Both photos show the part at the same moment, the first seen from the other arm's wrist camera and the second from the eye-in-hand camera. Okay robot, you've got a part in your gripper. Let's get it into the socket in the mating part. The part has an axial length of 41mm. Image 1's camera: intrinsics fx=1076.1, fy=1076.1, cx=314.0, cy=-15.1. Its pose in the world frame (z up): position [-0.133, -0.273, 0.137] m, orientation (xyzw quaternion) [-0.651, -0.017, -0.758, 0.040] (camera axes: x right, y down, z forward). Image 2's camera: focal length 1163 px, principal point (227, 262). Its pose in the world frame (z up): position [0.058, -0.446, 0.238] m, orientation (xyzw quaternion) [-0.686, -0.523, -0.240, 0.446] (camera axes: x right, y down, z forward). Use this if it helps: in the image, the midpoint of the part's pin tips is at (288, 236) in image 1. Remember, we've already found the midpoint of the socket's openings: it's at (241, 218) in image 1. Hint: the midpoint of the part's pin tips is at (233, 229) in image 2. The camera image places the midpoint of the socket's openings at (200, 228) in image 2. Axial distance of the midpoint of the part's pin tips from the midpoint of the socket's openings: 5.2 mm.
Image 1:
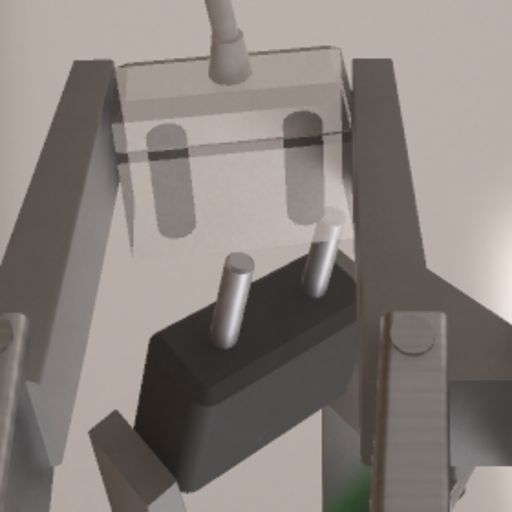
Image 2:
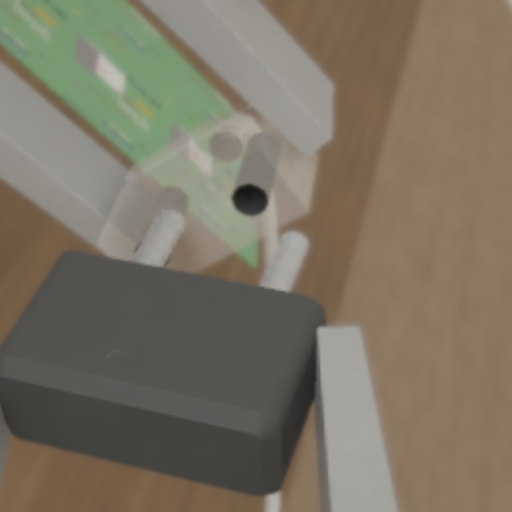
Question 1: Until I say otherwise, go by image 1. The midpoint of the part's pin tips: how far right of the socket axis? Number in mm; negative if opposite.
6.8
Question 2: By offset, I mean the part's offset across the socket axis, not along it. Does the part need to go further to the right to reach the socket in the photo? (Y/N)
N
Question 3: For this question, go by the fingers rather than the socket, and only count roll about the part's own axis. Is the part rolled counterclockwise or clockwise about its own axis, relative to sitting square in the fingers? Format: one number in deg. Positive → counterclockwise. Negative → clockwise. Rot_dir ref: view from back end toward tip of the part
1
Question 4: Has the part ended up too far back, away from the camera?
Yes
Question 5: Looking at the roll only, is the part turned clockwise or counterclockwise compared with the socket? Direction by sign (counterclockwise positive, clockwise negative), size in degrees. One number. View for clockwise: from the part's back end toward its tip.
-36
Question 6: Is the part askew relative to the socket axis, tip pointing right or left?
Right
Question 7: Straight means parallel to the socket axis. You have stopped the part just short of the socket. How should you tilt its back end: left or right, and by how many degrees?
Right, 13°
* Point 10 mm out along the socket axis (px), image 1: (245, 267)
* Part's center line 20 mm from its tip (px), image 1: (265, 328)
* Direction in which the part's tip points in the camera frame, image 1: [0.20, -0.85, -0.49]
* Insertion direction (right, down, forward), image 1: [-0.02, -0.86, -0.52]
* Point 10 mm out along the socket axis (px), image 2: (188, 264)
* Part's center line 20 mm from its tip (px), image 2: (186, 321)
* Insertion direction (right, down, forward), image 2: [0.15, -0.55, 0.82]
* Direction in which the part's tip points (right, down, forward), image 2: [0.32, -0.64, 0.70]
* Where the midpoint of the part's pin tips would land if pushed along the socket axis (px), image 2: (238, 211)
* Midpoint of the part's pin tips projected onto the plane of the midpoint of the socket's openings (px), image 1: (287, 210)
